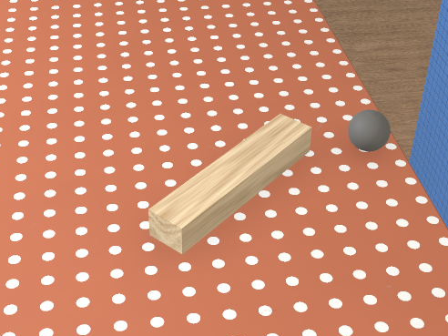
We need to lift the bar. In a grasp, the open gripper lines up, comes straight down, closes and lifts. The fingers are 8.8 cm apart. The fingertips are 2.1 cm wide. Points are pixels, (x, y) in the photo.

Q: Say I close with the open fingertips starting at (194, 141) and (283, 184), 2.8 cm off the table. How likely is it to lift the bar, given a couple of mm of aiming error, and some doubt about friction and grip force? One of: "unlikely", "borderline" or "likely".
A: unlikely
